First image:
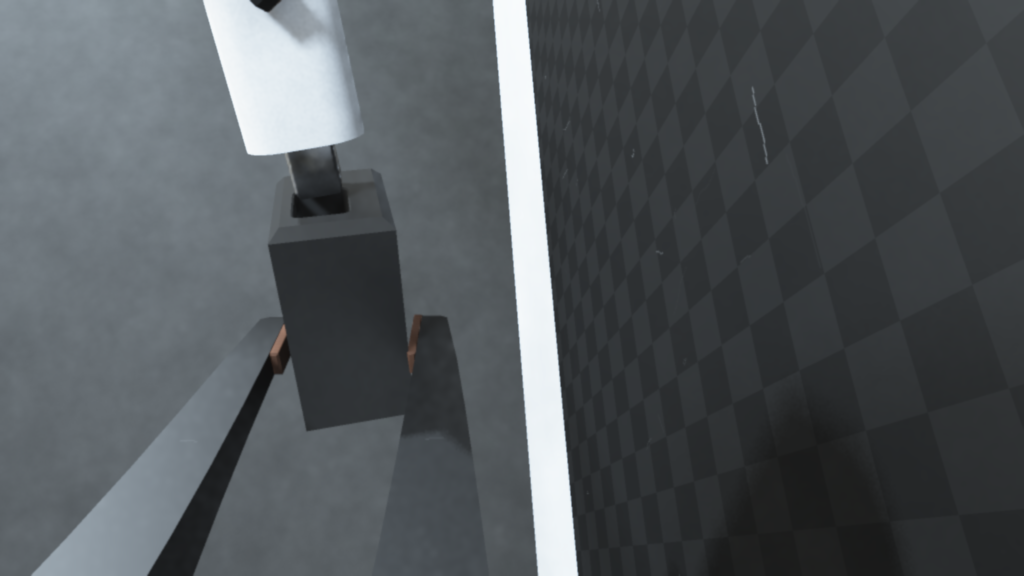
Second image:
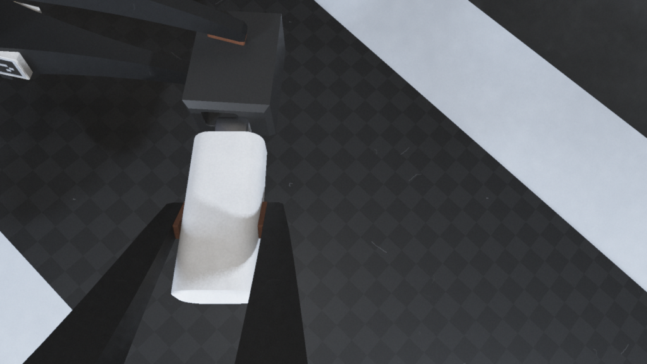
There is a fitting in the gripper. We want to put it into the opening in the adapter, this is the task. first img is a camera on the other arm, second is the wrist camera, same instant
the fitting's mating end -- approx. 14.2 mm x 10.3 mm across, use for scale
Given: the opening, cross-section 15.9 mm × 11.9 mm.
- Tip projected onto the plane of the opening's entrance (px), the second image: (234, 121)
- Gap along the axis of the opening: 0.9 mm
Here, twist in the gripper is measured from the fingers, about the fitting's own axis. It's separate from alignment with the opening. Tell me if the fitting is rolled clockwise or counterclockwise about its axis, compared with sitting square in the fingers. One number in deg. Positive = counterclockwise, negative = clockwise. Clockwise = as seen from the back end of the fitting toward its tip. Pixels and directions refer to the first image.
0
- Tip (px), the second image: (234, 122)
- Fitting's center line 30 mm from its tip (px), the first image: (286, 51)
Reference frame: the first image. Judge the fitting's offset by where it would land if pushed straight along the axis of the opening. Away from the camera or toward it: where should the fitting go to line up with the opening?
Toward it
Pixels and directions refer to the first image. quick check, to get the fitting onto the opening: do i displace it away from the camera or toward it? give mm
toward the camera, 5.9 mm
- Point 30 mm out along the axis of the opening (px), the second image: (210, 183)
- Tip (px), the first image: (320, 188)
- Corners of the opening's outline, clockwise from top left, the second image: (199, 111), (236, 114), (241, 127), (206, 125)
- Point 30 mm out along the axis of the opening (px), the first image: (298, 60)
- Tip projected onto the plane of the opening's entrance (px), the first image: (321, 192)
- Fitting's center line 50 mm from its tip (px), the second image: (223, 230)
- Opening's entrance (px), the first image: (320, 201)
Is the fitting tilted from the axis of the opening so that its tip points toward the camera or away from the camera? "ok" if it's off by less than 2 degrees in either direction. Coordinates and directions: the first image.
Toward
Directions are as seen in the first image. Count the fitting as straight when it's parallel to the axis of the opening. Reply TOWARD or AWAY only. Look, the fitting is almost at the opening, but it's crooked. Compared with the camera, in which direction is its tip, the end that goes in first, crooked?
TOWARD
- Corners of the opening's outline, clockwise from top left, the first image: (293, 192), (346, 187), (349, 212), (291, 218)
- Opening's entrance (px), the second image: (221, 120)
